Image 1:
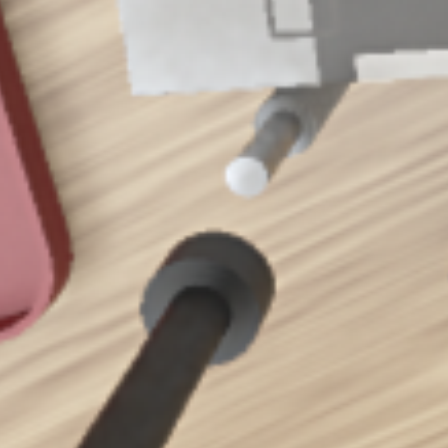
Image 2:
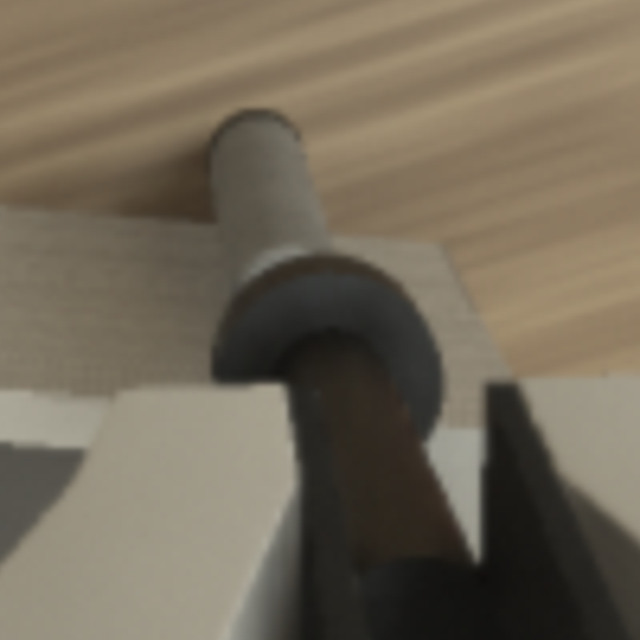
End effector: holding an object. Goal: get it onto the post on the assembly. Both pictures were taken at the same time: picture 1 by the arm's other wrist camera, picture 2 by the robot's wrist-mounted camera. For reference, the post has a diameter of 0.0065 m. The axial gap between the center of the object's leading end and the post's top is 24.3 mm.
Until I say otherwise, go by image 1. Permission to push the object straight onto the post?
No. Swing the object's tail end 3° up in the image, pivoting on its leading end. Move the object 1.4 mm left and 7.5 mm up in the image. Then slide it straight on.
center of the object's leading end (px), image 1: (218, 282)
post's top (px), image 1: (247, 177)
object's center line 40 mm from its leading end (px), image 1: (127, 436)
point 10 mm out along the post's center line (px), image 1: (230, 198)
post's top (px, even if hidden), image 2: (304, 379)
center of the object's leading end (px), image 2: (320, 360)
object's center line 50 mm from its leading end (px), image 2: (380, 530)
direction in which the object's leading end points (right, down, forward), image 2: [0.00, -0.26, 0.96]
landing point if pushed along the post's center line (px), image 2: (303, 289)
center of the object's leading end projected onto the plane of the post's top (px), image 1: (259, 221)
